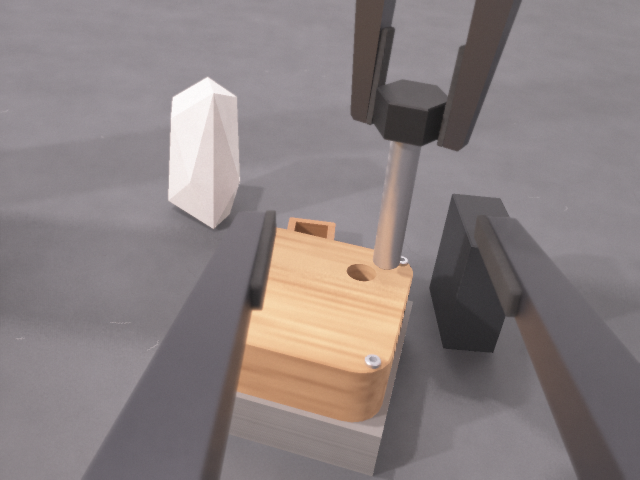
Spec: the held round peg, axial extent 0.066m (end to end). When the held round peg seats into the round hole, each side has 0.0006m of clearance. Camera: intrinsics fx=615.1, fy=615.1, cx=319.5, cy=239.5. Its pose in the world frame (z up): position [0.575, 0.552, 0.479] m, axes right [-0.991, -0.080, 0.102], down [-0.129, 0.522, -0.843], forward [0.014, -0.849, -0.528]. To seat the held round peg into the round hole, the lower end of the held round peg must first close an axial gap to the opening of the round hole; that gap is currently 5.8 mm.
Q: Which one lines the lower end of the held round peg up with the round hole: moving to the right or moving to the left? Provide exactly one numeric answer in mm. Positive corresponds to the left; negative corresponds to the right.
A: 8.1

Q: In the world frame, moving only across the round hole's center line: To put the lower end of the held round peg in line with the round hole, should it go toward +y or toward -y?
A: -y

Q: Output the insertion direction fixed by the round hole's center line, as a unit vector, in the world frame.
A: [0.00, 0.00, -1.00]

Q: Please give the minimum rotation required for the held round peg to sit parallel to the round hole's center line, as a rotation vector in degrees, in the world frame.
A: [4, -2, 0]

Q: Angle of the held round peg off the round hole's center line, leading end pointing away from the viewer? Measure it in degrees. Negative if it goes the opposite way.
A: 4.3

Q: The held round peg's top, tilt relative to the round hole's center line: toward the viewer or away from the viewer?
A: toward

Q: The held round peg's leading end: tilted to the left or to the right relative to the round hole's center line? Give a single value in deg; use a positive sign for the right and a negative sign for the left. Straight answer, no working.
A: 1.1

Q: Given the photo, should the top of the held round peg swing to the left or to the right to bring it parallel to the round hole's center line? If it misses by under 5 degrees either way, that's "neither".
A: neither

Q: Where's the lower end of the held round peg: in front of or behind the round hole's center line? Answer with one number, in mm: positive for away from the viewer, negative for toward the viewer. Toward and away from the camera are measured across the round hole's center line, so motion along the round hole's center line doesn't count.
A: -0.3

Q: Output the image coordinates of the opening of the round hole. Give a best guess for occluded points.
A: (361, 272)

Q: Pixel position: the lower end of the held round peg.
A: (385, 263)

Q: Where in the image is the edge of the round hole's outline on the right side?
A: (376, 275)

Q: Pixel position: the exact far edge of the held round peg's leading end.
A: (386, 258)

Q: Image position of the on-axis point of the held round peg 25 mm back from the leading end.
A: (395, 206)

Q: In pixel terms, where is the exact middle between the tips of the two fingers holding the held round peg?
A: (406, 133)

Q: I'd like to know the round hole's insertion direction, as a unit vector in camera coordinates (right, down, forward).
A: [-0.10, 0.84, 0.53]

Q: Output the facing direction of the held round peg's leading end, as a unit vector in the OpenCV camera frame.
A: [-0.07, 0.81, 0.59]

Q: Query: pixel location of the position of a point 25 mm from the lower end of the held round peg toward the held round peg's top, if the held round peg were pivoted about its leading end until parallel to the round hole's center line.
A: (397, 203)

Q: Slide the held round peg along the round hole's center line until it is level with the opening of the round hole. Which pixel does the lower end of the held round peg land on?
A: (383, 276)

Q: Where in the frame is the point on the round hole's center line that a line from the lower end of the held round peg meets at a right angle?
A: (363, 259)

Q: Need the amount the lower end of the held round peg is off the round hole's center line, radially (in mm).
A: 8.2
